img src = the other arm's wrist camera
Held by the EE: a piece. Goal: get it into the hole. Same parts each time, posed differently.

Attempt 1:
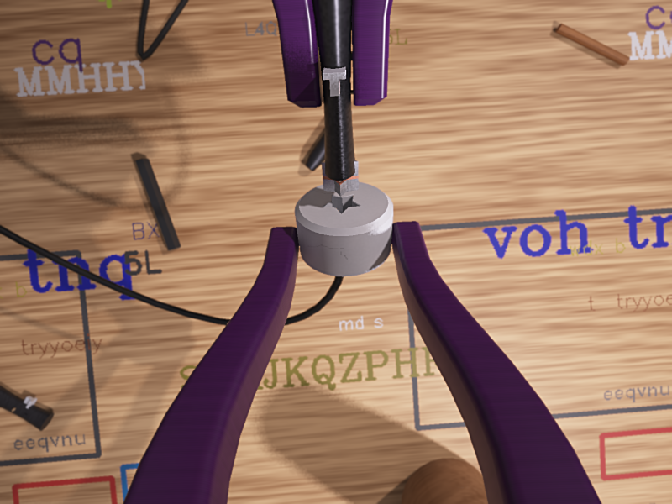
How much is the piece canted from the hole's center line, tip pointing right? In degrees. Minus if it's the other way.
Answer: 0.0

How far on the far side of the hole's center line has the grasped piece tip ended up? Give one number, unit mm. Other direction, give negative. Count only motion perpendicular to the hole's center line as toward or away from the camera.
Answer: 0.0

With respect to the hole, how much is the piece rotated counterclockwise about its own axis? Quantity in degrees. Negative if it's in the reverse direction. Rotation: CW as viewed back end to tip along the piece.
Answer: 0.0

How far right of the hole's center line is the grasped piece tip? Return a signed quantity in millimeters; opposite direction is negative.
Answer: 0.0

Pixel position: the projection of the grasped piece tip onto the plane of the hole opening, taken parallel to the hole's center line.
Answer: (341,202)

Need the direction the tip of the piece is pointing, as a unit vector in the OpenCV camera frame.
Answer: [0.05, 0.78, 0.63]

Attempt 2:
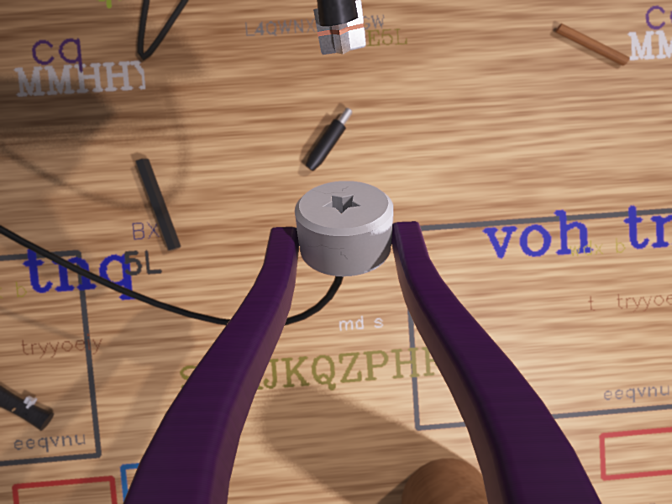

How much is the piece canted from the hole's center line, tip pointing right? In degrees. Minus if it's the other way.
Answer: 7.3

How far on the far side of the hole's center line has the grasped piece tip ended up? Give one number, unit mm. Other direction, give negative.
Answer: -1.1

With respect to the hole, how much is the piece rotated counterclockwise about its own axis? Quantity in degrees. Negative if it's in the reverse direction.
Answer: 0.0

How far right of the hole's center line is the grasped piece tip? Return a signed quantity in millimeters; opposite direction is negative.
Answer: 1.9

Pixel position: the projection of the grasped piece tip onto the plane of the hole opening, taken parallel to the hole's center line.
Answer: (348,204)

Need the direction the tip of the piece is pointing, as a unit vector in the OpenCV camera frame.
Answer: [0.17, 0.77, 0.61]

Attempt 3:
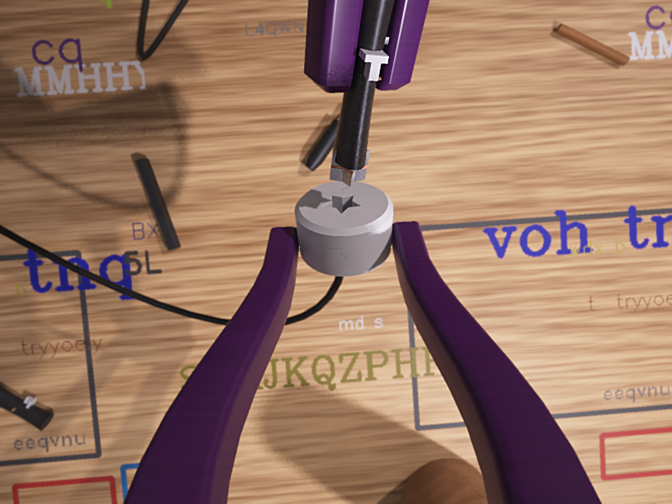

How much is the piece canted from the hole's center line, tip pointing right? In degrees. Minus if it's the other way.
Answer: -9.6

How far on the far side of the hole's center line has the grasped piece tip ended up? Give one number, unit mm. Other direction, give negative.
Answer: -2.6

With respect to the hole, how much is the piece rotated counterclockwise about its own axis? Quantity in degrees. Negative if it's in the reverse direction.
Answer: 13.8

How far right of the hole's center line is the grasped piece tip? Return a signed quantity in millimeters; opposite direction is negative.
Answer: 1.4

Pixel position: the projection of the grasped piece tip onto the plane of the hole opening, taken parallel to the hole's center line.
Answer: (346,207)

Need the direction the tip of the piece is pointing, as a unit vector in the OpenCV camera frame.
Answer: [-0.12, 0.75, 0.65]

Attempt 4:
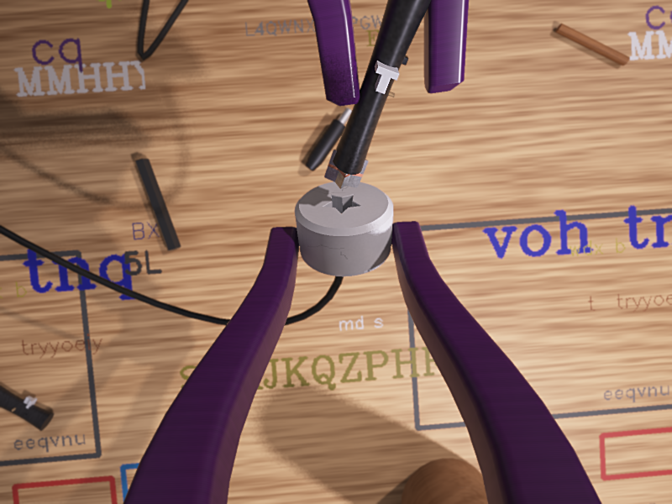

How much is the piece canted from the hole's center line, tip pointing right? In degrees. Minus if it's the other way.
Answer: -20.8

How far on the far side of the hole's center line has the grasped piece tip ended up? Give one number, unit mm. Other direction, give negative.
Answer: 0.0

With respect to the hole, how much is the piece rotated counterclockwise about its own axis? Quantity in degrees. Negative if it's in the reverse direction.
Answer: 0.0

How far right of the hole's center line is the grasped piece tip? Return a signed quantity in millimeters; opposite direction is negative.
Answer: 0.0

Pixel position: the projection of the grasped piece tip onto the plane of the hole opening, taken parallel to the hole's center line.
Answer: (341,202)

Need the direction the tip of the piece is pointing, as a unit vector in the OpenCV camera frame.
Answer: [-0.31, 0.72, 0.62]

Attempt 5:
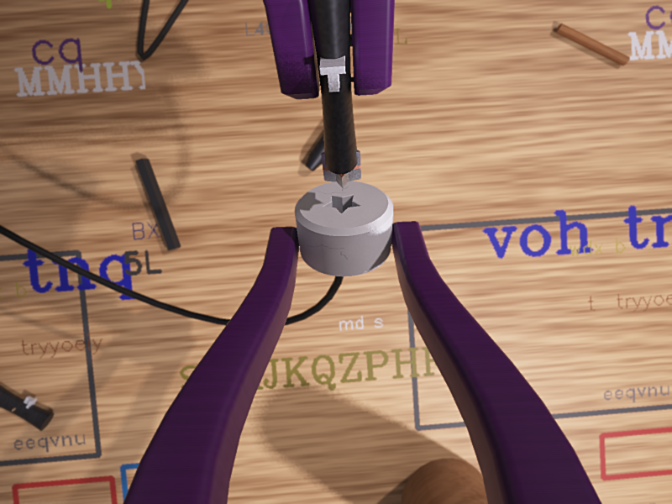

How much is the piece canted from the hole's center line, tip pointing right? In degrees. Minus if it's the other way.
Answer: 1.6

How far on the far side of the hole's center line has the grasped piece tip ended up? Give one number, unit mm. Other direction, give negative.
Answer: -3.4

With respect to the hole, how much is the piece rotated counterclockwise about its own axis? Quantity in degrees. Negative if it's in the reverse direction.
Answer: 1.2

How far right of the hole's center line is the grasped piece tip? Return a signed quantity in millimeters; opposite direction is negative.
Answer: 0.5

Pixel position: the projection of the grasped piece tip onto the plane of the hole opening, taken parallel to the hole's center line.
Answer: (344,208)

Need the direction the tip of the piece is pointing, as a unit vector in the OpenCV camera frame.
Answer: [0.07, 0.65, 0.76]

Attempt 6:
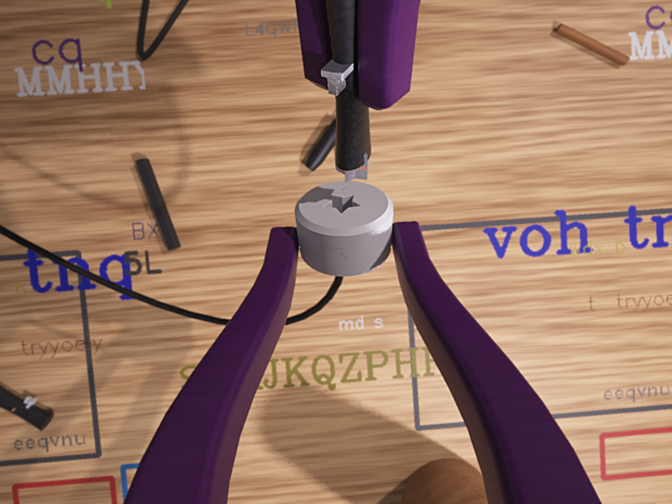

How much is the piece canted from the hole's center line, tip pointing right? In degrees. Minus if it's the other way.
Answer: 0.4

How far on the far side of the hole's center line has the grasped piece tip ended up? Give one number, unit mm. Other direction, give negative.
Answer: 0.8

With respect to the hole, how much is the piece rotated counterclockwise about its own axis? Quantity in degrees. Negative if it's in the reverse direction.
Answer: -27.0

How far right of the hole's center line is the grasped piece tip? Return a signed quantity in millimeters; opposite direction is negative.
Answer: 3.7

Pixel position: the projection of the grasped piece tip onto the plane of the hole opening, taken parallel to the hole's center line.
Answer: (354,200)

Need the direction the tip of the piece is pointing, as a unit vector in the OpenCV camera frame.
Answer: [0.06, 0.60, 0.80]

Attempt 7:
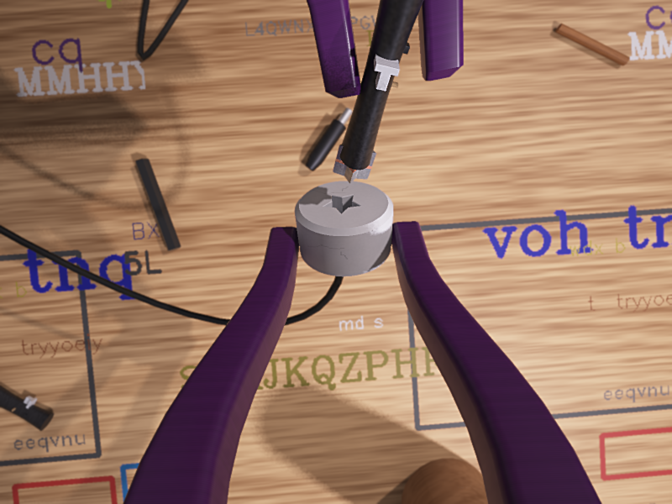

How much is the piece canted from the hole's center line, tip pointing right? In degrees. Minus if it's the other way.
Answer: -14.8

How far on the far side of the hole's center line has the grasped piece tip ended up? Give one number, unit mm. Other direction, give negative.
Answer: -0.2

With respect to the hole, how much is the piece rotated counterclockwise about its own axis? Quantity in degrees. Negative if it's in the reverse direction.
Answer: 0.3

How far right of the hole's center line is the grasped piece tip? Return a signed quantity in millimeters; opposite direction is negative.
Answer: 2.6

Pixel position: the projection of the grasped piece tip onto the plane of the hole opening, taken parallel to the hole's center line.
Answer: (350,202)

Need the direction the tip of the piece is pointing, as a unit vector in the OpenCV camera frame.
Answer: [-0.21, 0.65, 0.73]

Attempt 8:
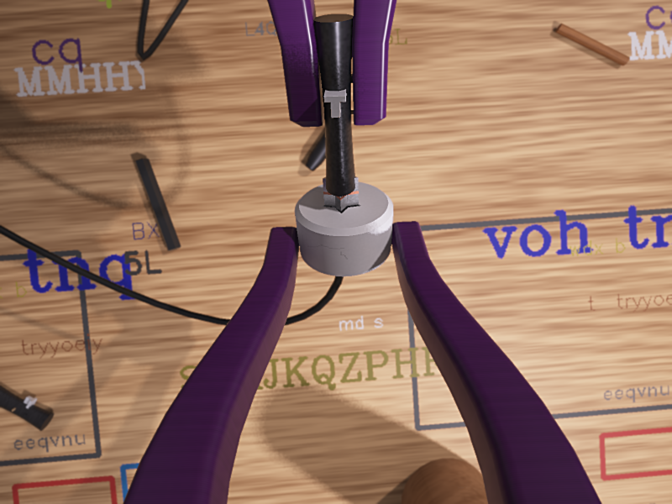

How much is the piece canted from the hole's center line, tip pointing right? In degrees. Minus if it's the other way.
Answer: 0.0

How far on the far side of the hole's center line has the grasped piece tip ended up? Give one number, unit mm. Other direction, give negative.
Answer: 0.0

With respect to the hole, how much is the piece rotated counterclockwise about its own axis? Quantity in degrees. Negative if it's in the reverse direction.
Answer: 0.0

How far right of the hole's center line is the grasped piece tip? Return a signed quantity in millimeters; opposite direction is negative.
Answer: -0.1

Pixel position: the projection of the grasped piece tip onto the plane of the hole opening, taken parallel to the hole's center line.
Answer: (341,202)

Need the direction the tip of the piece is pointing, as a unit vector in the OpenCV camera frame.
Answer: [0.05, 0.78, 0.63]
